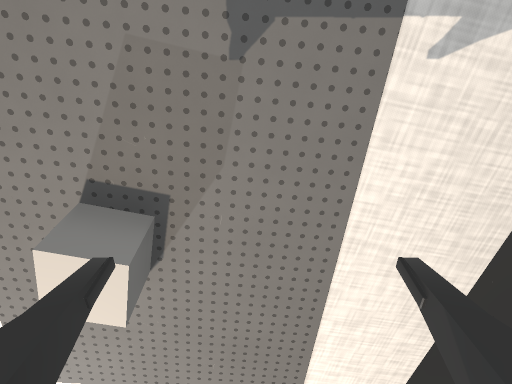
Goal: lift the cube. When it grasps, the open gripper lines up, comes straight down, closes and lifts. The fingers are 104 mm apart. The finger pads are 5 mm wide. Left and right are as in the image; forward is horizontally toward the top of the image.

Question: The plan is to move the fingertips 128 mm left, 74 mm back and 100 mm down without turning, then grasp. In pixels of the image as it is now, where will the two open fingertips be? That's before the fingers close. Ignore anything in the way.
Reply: [17, 250] and [154, 250]

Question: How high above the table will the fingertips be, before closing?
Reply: 33 mm

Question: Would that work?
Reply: Yes.

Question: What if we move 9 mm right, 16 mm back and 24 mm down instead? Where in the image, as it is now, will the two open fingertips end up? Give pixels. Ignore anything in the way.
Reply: [162, 254] and [388, 255]

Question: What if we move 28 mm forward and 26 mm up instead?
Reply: [52, 242] and [458, 242]

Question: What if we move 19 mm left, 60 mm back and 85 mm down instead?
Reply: [153, 249] and [303, 249]

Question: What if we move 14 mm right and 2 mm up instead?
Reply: [150, 264] and [435, 264]

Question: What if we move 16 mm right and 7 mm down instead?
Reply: [162, 249] and [429, 249]

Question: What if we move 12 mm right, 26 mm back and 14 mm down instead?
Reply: [165, 286] and [398, 286]

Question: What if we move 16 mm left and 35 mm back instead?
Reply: [93, 326] and [341, 326]

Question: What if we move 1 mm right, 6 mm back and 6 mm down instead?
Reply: [125, 263] and [389, 263]
